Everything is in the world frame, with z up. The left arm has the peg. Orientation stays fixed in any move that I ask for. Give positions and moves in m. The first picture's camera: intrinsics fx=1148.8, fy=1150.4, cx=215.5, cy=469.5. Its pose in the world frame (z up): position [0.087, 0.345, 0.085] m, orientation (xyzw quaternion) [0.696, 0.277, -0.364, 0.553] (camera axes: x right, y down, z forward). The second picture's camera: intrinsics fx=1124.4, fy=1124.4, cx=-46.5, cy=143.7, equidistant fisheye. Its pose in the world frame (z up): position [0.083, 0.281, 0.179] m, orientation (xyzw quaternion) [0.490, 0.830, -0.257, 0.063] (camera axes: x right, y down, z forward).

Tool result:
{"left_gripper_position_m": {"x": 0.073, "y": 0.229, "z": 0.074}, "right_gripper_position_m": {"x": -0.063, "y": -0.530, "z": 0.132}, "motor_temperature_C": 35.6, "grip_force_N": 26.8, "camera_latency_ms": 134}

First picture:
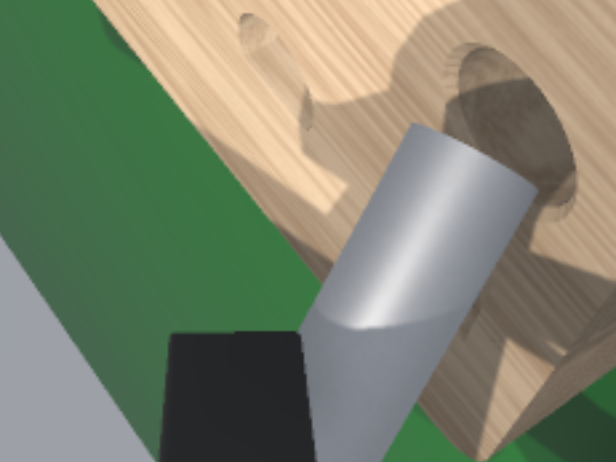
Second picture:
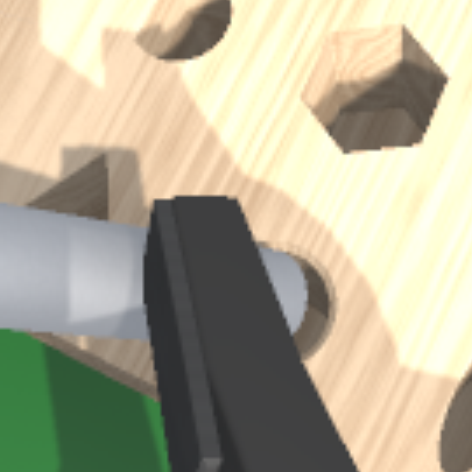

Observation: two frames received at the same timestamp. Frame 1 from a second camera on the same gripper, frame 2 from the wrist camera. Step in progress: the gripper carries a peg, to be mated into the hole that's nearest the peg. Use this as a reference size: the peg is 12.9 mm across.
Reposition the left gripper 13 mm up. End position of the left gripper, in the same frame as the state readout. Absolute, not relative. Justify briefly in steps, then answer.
Now at {"x": 0.073, "y": 0.229, "z": 0.074}
Move by {"x": 0.000, "y": 0.000, "z": 0.013}
x: 0.073 + 0.000 = 0.073
y: 0.229 + 0.000 = 0.229
z: 0.074 + 0.013 = 0.087
So: {"x": 0.073, "y": 0.229, "z": 0.087}

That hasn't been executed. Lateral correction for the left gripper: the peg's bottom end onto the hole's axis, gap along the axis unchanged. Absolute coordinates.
{"x": 0.073, "y": 0.229, "z": 0.074}
